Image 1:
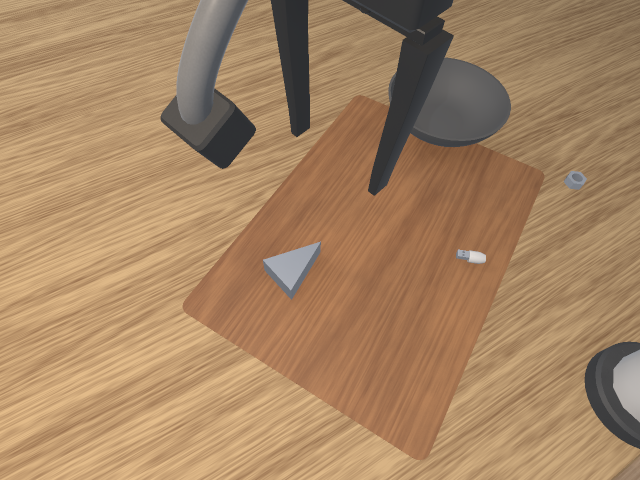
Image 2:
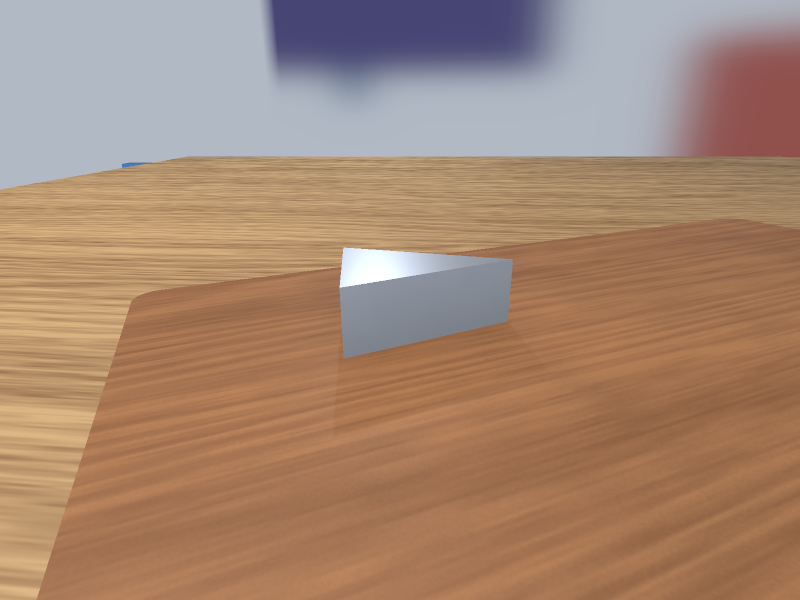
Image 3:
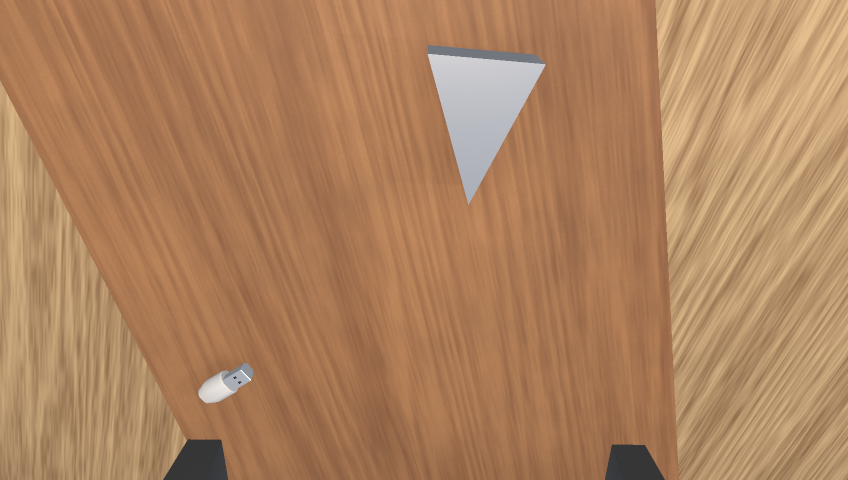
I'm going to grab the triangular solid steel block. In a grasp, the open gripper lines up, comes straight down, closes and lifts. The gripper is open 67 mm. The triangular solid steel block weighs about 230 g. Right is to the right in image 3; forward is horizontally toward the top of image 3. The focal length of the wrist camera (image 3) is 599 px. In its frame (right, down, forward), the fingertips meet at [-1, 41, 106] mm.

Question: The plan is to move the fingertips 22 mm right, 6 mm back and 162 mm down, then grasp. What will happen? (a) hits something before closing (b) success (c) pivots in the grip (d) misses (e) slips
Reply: b

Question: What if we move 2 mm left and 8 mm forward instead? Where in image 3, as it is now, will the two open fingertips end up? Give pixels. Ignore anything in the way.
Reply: [208, 433] and [600, 438]

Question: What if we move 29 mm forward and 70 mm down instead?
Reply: [290, 176] and [547, 180]

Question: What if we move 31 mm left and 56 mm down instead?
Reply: [170, 300] and [427, 303]

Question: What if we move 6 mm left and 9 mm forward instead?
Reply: [181, 428] and [575, 433]
